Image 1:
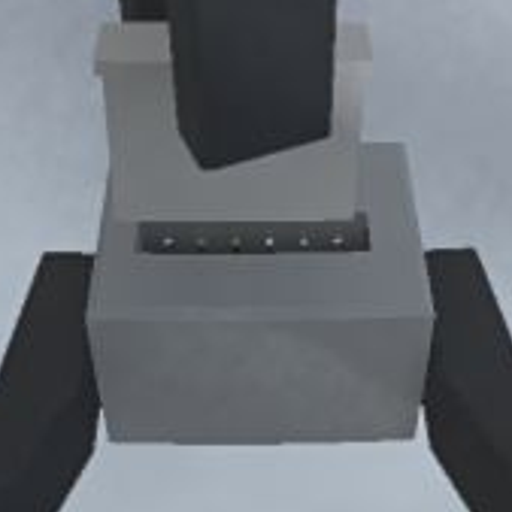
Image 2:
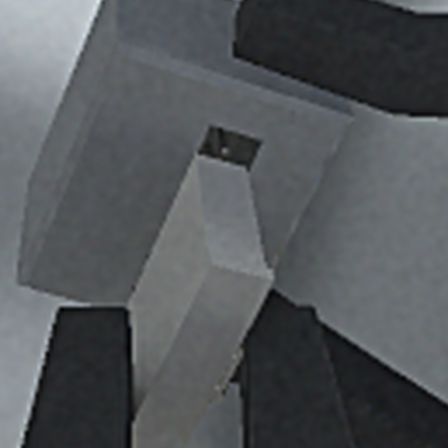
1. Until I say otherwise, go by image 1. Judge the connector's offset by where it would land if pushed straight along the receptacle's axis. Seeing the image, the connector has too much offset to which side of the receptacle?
The left

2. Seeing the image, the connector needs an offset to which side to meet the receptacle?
The right

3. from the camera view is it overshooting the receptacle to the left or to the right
to the left

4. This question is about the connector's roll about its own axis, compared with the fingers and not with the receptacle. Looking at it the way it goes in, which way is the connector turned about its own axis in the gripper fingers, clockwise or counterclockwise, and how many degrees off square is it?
21° clockwise

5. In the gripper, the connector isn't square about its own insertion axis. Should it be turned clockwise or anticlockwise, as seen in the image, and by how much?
anticlockwise, 21°

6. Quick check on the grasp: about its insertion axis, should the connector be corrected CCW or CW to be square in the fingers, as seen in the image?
CCW

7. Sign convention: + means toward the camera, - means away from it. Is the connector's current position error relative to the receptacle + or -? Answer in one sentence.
The error is -.

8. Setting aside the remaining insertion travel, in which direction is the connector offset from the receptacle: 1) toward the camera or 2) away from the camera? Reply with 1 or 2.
2
